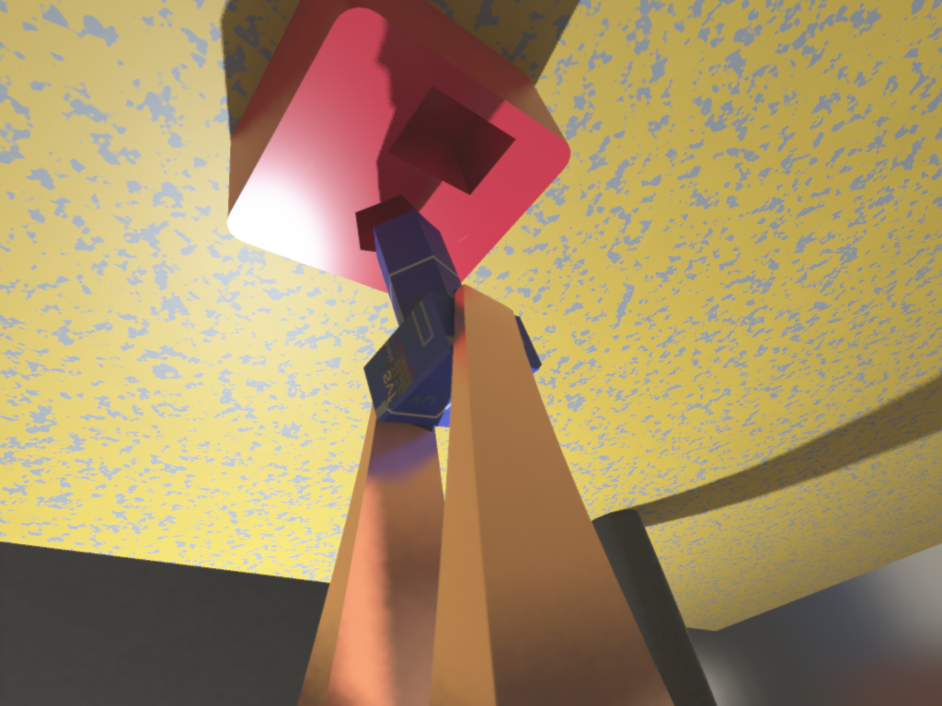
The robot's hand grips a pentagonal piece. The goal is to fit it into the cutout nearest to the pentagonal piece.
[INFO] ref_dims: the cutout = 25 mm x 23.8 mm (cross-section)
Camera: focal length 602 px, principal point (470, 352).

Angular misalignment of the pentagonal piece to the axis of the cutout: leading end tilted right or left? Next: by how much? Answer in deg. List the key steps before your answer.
Leading end at (403, 235)
30 mm back along its center line: (430, 309)
If it were straight, that would be at (420, 305)
The difference has a component of 9.0 px right
At about 3.62 px/mm, that's 9.0 / 3.62 = 2.5 mm
Its rear end leans asin(2.5 / 30) = 5° that way, so its leading end points left
So: 5° left
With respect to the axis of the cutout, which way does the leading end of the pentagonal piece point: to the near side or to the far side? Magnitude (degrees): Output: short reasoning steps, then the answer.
If it were straight, the pentagonal piece would be seen about 40° from end-on
It's seen about 45° from end-on
Its rear end leans 45 - 40 = 5° to the far side, so its leading end points to the near side
So: 5° to the near side
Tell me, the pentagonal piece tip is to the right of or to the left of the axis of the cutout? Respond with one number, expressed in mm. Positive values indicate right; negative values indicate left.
3.5
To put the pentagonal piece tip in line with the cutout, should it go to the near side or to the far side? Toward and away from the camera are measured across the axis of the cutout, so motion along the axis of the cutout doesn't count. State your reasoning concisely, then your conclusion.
Leading end at (403, 235), cutout at (390, 228)
Gap along the axis ≈ 11.5 mm
Pushed straight in, it lands at (398, 212)
Its miss has a component of 13.7 px to the near side
Scale that way ≈ 2.5 px/mm
Offset = 13.7 / 2.5 = 5.5 mm
So: Far side
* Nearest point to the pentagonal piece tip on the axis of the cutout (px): (395, 251)
